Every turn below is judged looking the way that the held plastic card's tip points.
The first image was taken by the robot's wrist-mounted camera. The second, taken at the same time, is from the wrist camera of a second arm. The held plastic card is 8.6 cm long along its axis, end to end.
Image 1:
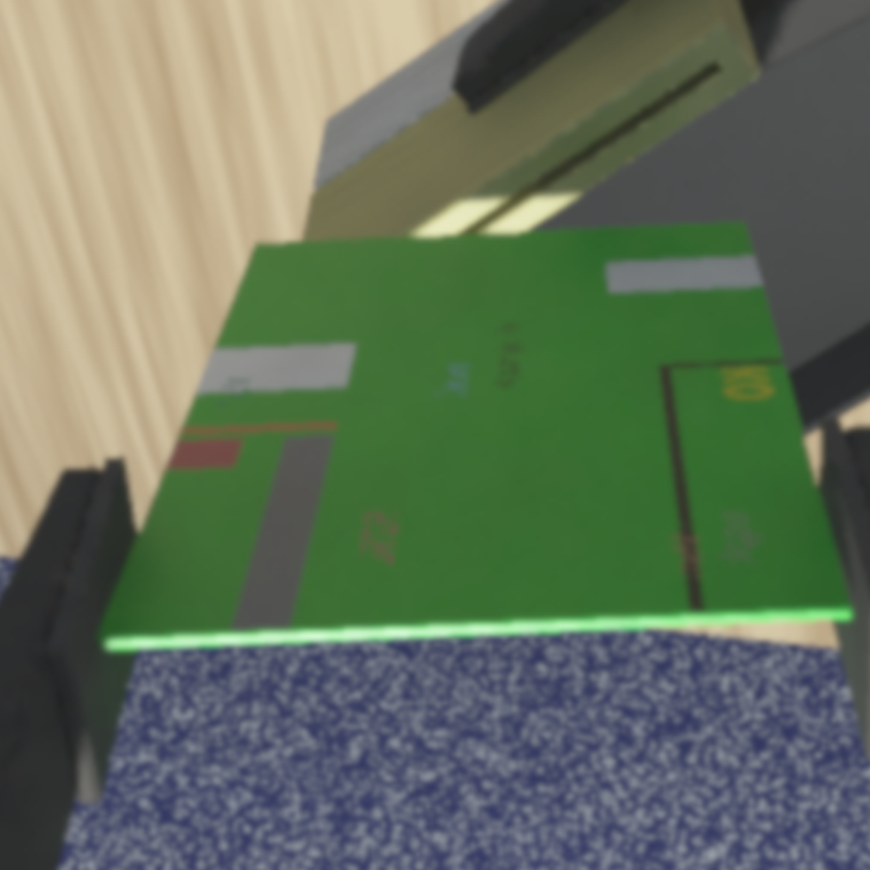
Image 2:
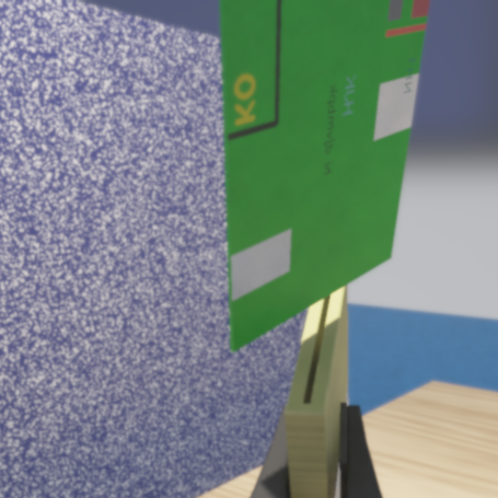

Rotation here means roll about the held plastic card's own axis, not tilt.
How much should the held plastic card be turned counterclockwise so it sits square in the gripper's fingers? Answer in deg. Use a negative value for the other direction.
0
